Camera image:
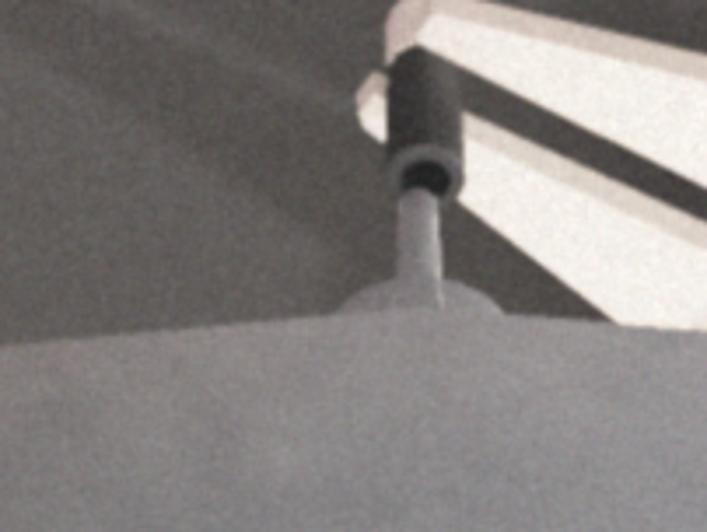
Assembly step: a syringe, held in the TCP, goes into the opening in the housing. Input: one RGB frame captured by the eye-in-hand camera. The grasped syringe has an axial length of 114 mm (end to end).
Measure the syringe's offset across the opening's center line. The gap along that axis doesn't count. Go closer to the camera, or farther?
Closer.

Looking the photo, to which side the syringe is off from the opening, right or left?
Left

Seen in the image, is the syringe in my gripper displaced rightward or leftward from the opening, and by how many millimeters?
Leftward, 1 mm

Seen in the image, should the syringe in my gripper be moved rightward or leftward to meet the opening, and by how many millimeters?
Rightward, 1 mm
